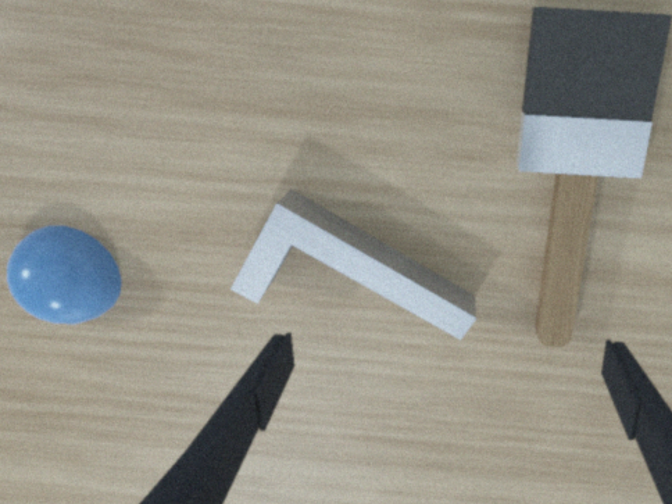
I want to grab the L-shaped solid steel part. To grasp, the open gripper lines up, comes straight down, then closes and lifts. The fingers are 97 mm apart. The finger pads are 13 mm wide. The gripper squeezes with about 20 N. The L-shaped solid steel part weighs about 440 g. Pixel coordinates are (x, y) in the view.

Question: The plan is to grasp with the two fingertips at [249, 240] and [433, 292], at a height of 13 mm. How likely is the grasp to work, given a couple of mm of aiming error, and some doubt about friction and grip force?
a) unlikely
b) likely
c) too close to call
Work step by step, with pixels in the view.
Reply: Way in: a finger hits the L-shaped solid steel part at [436, 295].
Answer: a
